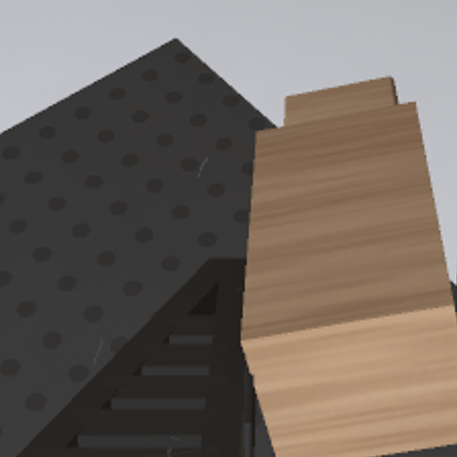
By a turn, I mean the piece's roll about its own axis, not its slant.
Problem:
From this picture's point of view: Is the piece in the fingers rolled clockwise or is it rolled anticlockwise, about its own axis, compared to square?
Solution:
Anticlockwise

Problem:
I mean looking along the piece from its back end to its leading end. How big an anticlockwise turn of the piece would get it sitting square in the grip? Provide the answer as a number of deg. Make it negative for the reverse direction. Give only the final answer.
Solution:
-12.7
